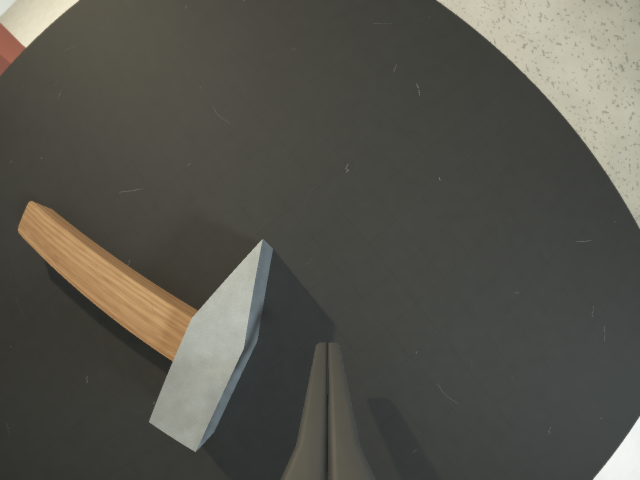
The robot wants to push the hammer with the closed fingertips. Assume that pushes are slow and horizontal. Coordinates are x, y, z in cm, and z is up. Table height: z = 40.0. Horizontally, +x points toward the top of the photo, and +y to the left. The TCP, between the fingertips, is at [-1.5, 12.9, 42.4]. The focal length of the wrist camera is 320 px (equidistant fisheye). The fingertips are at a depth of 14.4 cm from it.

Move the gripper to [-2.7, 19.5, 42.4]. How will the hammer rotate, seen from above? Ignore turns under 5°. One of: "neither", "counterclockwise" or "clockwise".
neither
